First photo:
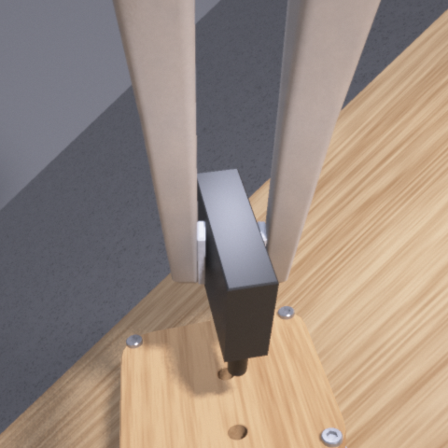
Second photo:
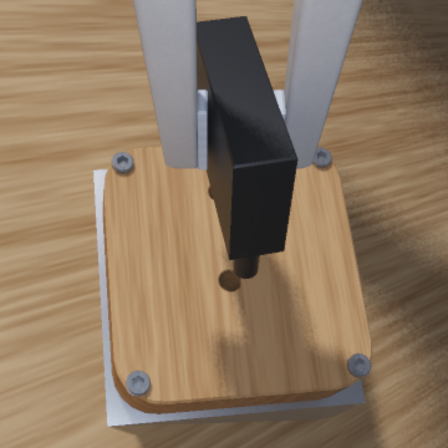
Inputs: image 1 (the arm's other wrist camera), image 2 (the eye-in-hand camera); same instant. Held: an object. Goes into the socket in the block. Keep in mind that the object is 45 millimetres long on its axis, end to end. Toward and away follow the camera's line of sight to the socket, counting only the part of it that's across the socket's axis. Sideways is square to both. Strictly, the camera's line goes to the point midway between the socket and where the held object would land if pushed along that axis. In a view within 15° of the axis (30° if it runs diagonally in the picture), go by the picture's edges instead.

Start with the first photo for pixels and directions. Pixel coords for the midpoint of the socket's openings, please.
(231, 400)
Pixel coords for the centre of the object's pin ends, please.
(227, 333)
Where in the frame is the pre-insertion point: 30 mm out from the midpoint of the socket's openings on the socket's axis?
(218, 329)
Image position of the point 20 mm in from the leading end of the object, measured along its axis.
(229, 291)
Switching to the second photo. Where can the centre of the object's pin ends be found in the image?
(233, 225)
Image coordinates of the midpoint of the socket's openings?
(224, 235)
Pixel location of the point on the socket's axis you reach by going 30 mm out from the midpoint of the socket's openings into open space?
(246, 188)
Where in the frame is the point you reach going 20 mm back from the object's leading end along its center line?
(236, 170)
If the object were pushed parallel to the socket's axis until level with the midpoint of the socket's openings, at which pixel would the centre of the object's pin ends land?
(217, 256)
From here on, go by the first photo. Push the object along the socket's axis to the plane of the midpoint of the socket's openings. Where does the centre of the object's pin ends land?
(236, 385)
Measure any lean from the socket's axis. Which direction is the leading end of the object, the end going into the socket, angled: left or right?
left
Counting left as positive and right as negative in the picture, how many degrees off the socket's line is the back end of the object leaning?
-7°
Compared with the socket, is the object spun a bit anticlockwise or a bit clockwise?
anticlockwise
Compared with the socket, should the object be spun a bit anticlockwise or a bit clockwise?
clockwise
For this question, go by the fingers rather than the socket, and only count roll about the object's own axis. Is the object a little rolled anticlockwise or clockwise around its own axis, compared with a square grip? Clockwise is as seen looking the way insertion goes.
anticlockwise
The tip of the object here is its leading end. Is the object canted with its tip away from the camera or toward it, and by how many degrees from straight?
Tip away from the camera, 15°
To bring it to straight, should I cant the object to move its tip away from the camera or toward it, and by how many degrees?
Tip toward the camera, 15°
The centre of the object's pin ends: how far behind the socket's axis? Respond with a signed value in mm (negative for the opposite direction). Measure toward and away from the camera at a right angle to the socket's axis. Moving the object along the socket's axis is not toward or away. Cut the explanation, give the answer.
6.2
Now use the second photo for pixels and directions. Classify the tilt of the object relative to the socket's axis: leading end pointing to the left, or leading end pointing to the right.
right
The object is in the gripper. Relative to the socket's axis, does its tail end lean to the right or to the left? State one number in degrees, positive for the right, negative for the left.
-14
